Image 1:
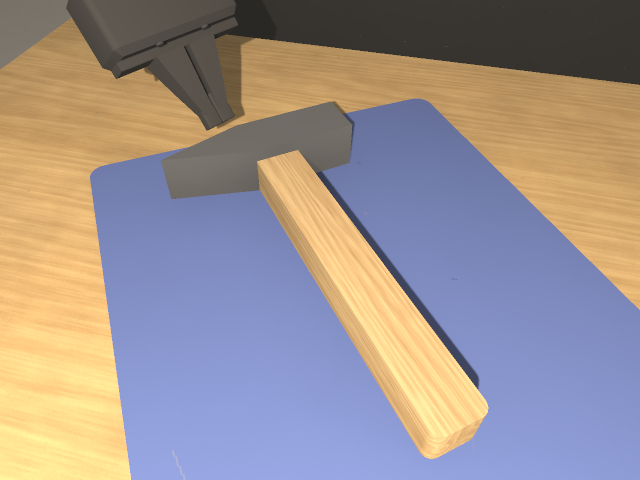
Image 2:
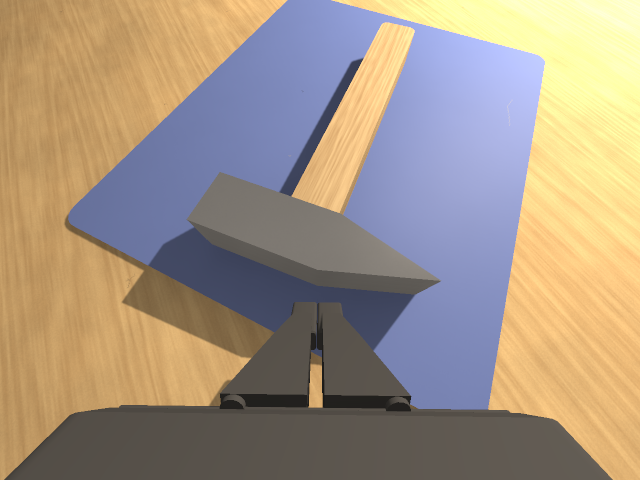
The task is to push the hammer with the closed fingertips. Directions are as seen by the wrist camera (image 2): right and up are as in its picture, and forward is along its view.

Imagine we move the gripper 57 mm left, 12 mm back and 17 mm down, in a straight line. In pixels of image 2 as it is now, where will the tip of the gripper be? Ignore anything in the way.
[172, 362]

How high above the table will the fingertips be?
29 mm

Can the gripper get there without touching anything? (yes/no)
yes
